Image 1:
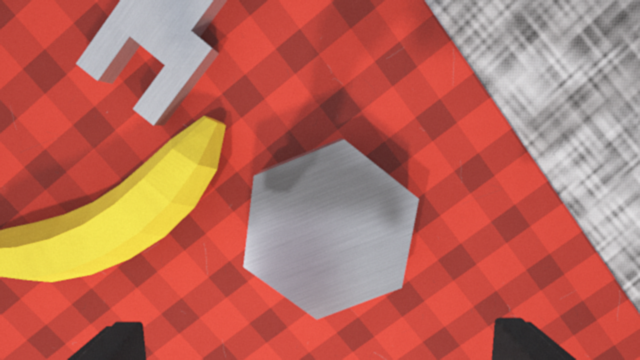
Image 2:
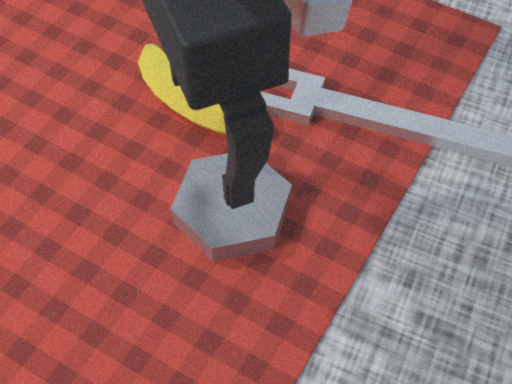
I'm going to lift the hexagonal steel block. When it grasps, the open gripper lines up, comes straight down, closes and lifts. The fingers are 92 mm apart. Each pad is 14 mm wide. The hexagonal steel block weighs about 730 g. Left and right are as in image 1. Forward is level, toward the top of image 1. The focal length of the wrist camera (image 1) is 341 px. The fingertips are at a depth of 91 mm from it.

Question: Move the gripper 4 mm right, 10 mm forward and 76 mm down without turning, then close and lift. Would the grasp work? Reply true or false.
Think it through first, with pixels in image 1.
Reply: Open fingertips: (232, 227) and (423, 226)
Their height above the table: 11 mm
Way in: clear.
The fingers overlap it by 8 mm from their tips.
Width at the pads: 77 mm
Once gripped, the pads press on it about 10° from head-on.
Weight: about 730 g
Center of mass: (329, 227), 1 mm horizontally from the middle of where it's gripped
The pads can hold that.
Answer: true

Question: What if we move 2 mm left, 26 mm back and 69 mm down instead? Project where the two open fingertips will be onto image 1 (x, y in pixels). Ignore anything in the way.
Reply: (218, 306) and (410, 304)

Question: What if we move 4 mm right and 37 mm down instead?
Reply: (206, 285) and (452, 283)
